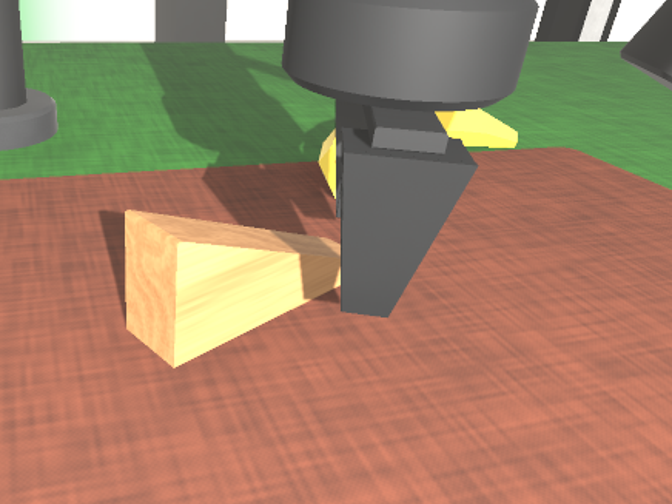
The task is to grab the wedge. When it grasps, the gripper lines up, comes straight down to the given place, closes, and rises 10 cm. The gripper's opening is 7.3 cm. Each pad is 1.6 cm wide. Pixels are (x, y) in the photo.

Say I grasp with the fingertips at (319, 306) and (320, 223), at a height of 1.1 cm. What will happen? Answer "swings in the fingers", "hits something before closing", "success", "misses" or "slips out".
slips out
